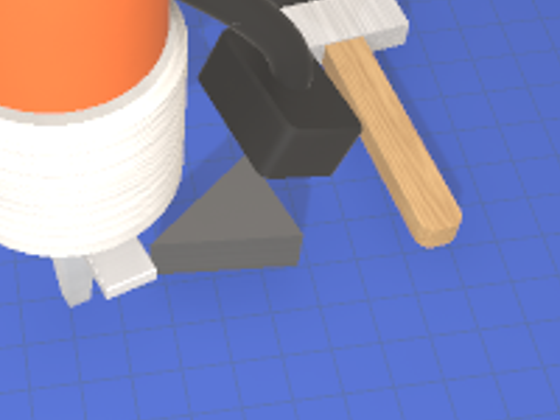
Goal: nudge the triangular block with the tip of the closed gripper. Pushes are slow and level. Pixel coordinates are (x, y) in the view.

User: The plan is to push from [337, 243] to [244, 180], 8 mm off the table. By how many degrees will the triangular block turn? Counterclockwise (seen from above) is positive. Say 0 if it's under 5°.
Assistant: 15
